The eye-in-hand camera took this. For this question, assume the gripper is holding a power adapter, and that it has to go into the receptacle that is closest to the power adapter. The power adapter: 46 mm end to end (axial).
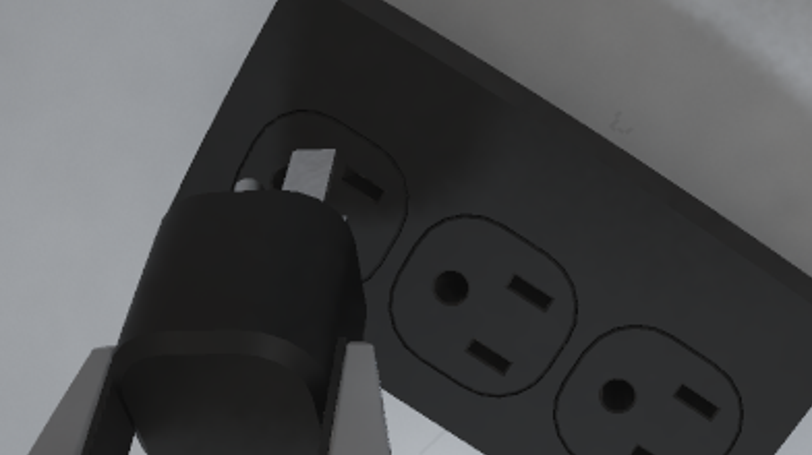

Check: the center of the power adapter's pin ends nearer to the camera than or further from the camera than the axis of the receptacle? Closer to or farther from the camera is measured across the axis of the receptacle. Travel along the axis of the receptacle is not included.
Nearer
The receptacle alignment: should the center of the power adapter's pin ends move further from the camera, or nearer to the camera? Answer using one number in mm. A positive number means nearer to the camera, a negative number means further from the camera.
-2
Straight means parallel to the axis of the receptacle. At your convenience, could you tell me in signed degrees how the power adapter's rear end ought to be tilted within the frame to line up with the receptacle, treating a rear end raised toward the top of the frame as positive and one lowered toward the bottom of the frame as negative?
+32°
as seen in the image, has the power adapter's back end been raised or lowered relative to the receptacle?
it's been lowered.
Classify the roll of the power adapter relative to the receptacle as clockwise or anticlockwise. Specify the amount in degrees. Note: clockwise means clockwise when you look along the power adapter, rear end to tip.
30 deg anticlockwise
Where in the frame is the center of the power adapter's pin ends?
(288, 187)
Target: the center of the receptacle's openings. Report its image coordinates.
(316, 201)
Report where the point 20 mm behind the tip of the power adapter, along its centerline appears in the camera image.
(263, 279)
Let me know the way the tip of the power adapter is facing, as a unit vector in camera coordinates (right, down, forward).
[0.00, -0.78, 0.63]
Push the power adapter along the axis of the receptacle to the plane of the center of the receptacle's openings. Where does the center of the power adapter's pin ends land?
(316, 177)
